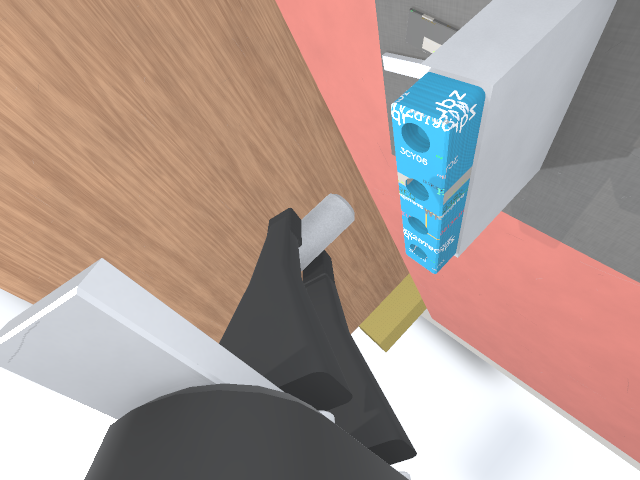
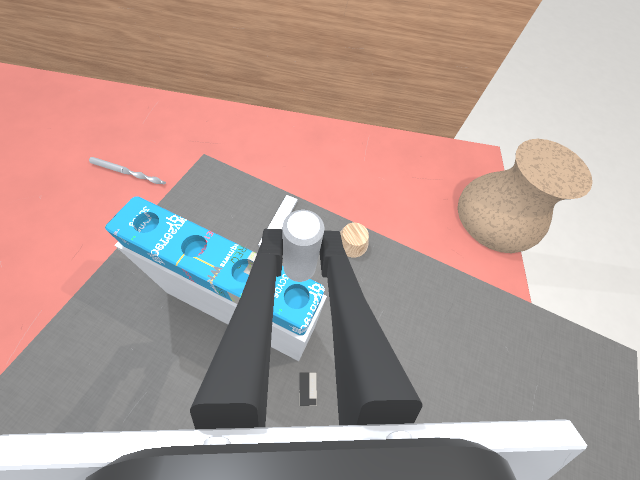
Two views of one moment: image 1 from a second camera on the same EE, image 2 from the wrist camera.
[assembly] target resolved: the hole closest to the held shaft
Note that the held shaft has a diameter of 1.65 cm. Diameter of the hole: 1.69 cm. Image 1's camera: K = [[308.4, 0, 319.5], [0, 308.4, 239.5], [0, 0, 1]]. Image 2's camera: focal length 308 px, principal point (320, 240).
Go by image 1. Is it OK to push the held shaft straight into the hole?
Yes. It's lined up and straight, so slide it straight in.
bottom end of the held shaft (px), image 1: (344, 204)
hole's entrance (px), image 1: (415, 138)
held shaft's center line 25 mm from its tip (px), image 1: (304, 242)
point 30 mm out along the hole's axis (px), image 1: (372, 178)
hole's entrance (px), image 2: (296, 296)
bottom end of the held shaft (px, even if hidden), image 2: (299, 267)
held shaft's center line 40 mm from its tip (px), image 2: (303, 230)
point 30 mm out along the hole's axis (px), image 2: (298, 280)
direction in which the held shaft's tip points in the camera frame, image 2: [-0.10, 0.46, 0.88]
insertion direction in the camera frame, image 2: [-0.10, 0.46, 0.88]
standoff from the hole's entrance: 48.3 mm
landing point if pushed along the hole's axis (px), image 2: (296, 296)
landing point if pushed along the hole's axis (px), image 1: (415, 138)
